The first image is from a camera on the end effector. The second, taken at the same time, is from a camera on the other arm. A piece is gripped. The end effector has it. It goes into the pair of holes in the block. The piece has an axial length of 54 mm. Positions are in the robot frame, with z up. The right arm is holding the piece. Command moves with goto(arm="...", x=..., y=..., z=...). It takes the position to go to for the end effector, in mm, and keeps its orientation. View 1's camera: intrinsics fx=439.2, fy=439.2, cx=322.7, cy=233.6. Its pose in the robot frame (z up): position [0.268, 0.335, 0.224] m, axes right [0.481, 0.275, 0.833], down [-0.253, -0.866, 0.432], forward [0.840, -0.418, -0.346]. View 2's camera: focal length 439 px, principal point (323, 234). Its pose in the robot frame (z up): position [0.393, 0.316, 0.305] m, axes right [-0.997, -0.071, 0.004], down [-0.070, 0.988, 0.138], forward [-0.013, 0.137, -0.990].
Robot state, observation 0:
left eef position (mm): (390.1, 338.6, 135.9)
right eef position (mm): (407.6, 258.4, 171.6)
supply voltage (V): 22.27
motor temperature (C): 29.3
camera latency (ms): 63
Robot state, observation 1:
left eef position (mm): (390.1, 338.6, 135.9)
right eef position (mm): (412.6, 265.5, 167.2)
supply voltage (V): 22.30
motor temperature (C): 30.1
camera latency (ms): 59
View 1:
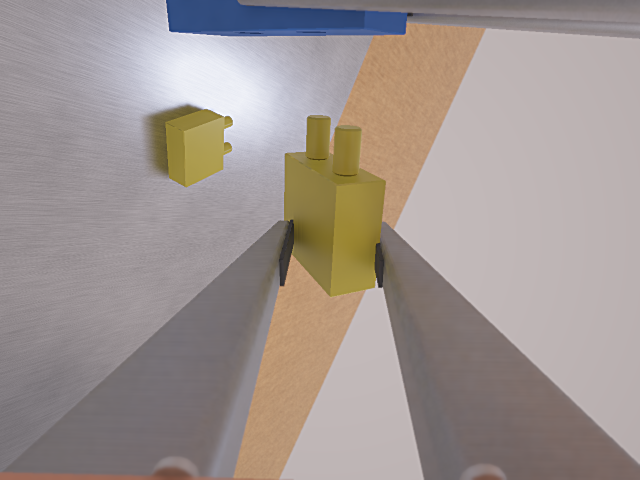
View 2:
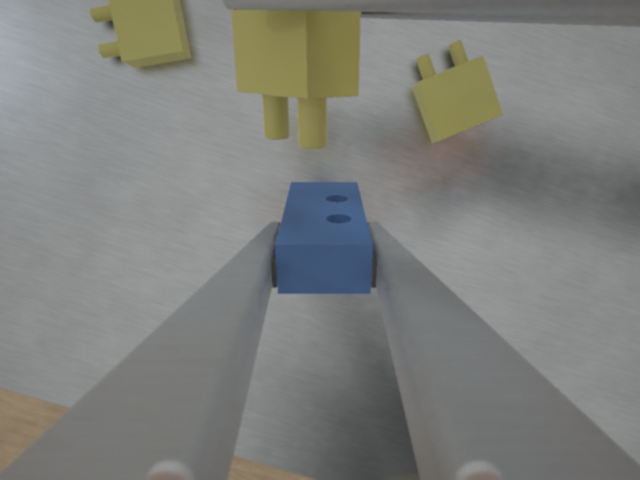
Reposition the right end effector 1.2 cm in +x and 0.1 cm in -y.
goto(arm="right", x=424.6, y=264.5, z=167.2)

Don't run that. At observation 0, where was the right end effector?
(407.6, 258.4, 171.6)
